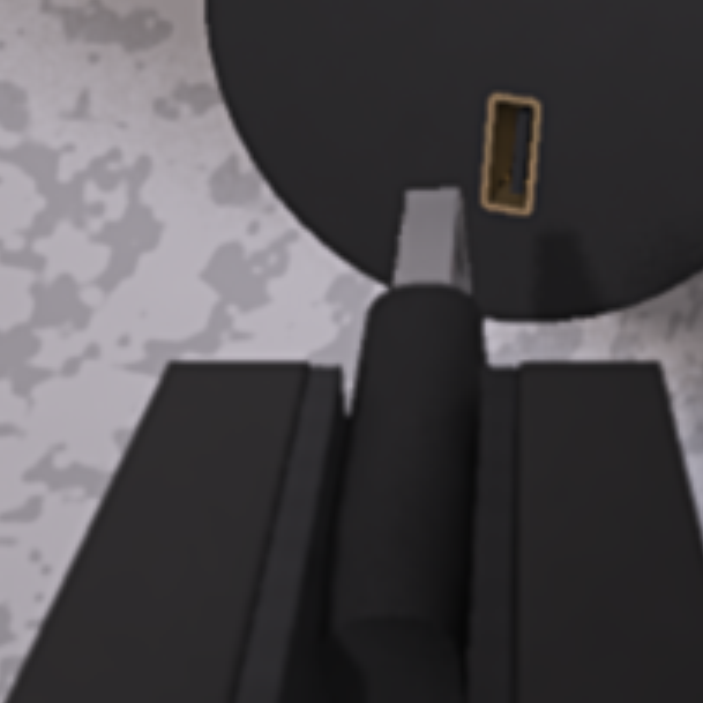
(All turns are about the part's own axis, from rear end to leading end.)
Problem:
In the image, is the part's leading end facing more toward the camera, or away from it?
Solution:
away

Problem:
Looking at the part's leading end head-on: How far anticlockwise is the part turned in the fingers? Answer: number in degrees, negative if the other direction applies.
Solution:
-3.7
